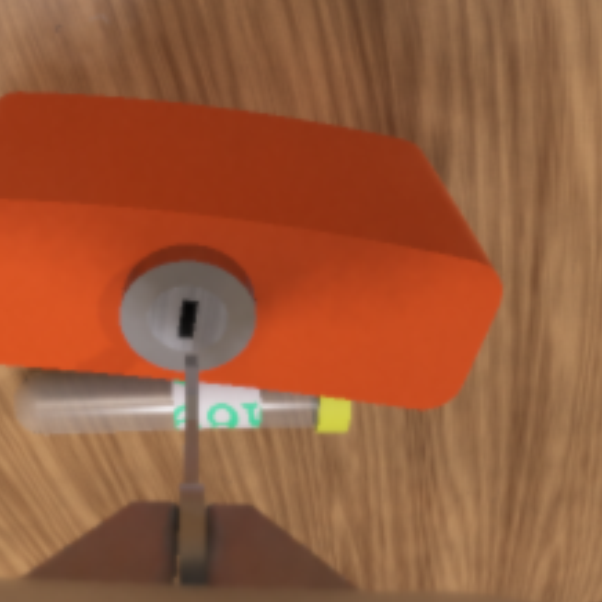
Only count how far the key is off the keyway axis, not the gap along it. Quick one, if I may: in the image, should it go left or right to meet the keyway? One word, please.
left
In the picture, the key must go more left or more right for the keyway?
More left
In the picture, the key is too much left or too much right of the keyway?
Too much right
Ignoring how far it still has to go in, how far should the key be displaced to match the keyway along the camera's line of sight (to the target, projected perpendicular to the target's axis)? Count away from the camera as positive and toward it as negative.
-3.5 mm
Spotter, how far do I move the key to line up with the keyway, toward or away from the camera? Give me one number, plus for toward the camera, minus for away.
+3.5 mm
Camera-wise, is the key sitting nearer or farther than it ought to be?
farther
